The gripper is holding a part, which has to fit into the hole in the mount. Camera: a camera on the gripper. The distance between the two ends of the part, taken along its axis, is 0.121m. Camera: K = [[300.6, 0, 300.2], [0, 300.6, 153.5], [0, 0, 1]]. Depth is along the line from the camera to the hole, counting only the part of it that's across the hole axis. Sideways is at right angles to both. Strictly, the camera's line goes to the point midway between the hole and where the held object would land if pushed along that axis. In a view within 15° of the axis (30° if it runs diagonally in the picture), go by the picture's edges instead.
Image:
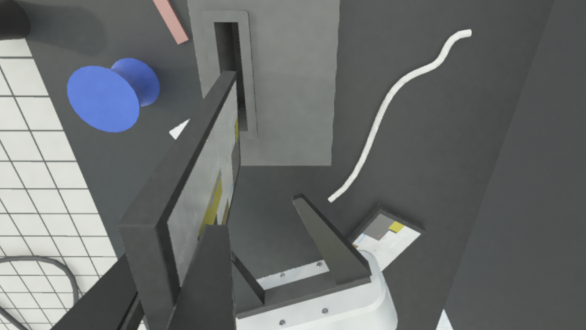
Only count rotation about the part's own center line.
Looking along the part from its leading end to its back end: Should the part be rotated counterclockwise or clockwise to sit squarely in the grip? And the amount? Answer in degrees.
3° clockwise
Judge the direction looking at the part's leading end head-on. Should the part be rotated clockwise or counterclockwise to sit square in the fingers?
clockwise
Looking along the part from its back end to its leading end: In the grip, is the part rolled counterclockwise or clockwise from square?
clockwise
